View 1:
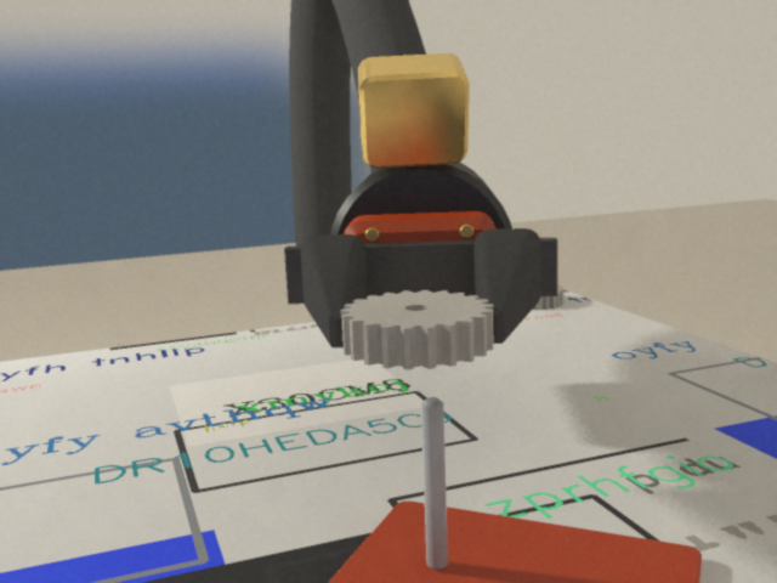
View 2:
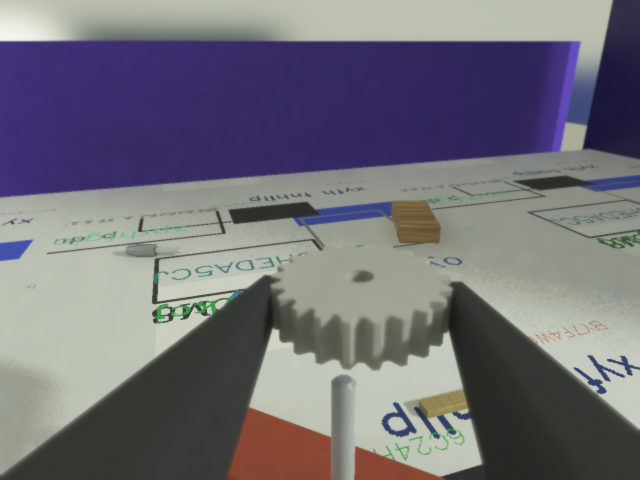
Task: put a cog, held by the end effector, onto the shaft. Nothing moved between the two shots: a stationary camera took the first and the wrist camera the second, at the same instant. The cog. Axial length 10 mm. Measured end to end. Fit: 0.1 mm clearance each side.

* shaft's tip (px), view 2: [343, 379]
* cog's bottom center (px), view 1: [418, 345]
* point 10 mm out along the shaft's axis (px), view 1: [431, 364]
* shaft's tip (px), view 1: [432, 399]
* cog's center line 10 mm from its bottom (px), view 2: [359, 277]
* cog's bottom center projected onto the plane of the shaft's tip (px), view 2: [357, 373]
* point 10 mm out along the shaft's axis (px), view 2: [344, 344]
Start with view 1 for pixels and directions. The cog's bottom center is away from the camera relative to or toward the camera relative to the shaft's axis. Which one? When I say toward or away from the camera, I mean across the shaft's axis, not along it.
toward
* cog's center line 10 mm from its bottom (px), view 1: [416, 309]
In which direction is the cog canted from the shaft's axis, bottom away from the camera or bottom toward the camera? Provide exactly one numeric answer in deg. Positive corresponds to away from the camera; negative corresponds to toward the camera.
1
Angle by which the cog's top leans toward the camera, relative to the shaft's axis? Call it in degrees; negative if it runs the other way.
1
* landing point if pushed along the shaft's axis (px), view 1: [419, 403]
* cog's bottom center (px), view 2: [359, 316]
